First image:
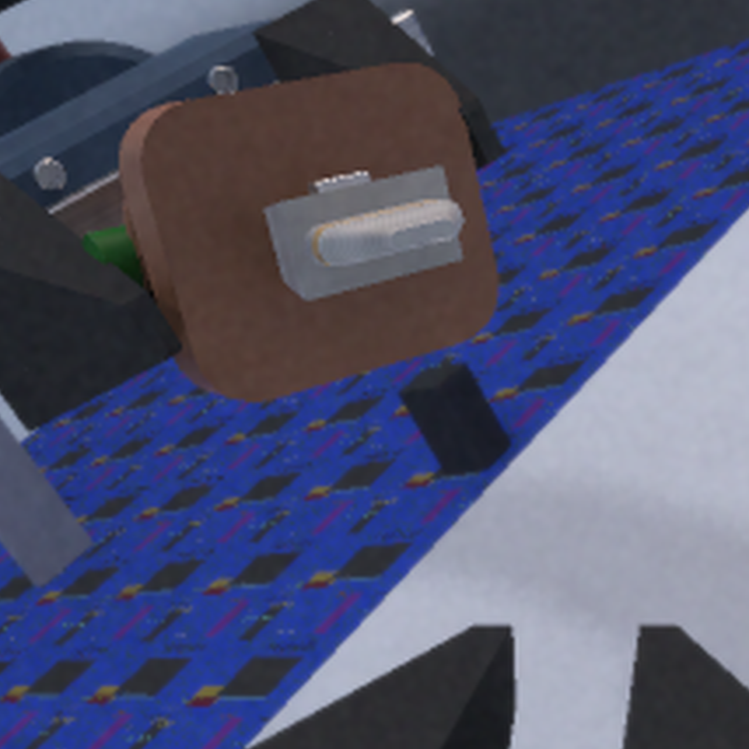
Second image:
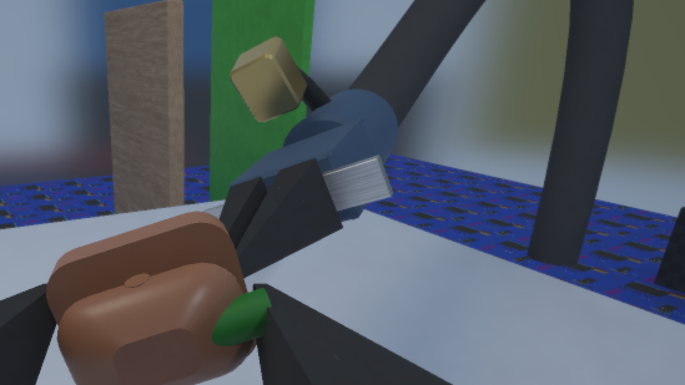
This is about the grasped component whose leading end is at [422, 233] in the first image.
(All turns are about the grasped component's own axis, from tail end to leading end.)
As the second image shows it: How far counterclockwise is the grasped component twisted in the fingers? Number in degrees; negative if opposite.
+17
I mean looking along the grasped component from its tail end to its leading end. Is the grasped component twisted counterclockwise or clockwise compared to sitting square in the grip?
Counterclockwise
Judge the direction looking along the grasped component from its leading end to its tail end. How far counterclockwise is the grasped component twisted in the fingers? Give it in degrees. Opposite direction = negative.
-17
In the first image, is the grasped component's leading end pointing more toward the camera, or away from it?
Toward
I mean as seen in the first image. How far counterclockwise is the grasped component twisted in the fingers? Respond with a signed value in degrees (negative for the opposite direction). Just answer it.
-17
